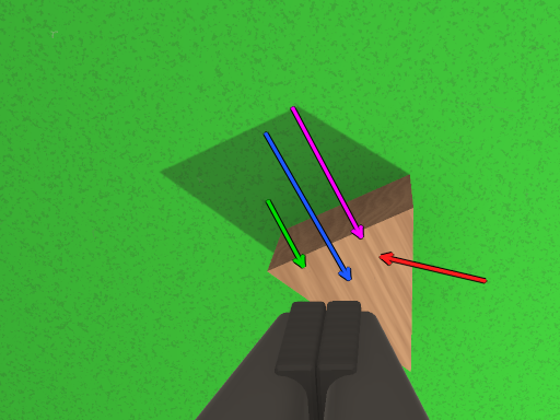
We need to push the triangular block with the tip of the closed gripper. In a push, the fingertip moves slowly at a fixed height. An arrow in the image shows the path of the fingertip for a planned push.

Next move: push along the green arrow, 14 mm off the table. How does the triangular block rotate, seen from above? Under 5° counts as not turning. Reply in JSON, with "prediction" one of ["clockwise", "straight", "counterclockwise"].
{"prediction": "counterclockwise"}

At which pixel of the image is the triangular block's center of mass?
(365, 264)

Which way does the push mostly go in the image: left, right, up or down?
down
